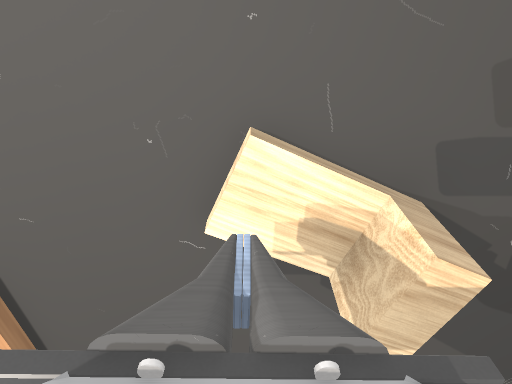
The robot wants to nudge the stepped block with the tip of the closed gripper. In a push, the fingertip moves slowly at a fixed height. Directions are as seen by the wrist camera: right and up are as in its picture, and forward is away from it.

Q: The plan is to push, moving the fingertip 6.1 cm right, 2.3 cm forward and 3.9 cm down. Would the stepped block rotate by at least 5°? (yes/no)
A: yes
